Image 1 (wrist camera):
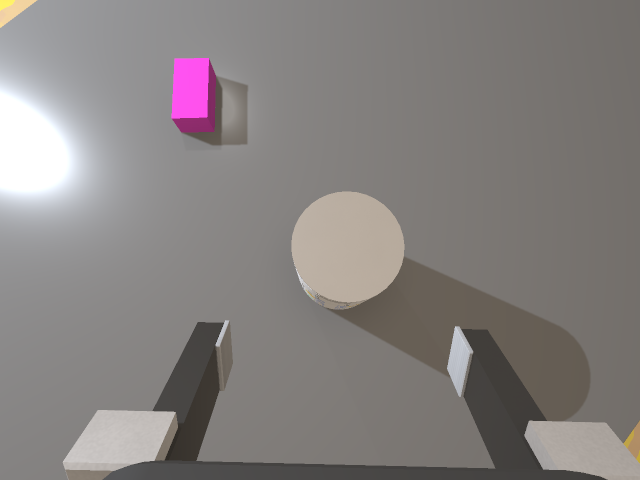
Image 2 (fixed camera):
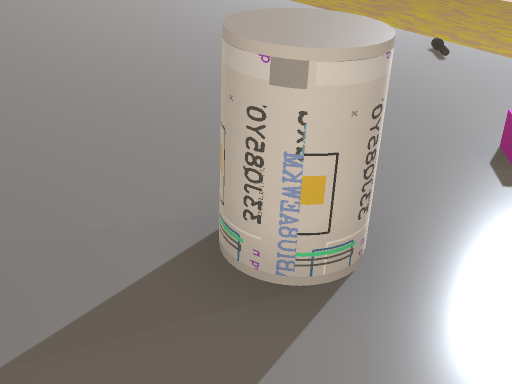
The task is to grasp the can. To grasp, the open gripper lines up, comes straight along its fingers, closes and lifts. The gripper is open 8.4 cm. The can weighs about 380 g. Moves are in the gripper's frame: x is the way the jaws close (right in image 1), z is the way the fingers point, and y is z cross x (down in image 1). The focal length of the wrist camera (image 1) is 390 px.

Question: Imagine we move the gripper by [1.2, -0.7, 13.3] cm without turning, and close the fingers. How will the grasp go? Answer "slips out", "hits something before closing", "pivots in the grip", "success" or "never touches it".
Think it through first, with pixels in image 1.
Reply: Open fingertips: [290, 214] and [411, 218]
Their height above the table: 10.0 cm
Way in: clear.
The fingers overlap it by 2.0 cm from their tips.
Width at the pads: 7.2 cm
Once gripped, the pads press on it about 10° from head-on.
Weight: about 380 g
Center of mass: [342, 259]
The pads can hold that.
Answer: success
